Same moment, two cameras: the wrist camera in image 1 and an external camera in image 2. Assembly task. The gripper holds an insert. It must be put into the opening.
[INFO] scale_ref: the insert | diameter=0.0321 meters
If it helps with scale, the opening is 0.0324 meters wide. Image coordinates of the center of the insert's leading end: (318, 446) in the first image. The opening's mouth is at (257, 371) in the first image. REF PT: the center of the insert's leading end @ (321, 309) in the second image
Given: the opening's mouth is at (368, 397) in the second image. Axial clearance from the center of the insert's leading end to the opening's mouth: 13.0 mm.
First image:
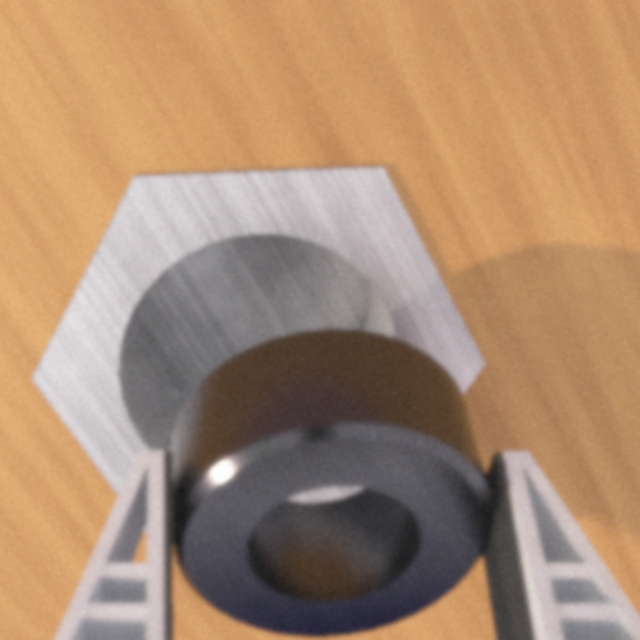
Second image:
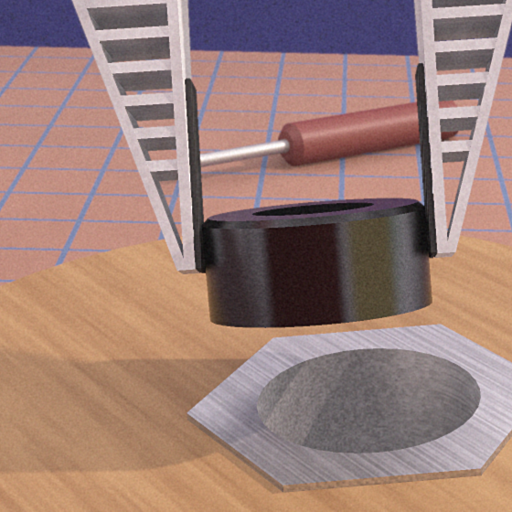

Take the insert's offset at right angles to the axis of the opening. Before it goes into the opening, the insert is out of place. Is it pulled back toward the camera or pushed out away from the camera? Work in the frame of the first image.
Pushed out

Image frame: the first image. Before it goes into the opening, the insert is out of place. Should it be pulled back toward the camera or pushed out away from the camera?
Pulled back

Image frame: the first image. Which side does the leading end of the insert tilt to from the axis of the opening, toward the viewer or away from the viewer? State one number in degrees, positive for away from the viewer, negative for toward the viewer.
-17

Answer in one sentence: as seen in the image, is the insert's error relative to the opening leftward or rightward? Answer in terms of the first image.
Its error is rightward.
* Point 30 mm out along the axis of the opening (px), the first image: (277, 498)
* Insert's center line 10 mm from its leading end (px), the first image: (328, 514)
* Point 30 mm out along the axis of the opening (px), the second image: (356, 204)
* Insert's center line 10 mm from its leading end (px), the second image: (315, 240)
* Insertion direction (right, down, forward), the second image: [0.06, 0.93, 0.35]
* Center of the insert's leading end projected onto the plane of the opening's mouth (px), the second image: (327, 390)
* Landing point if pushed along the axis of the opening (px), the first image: (307, 396)
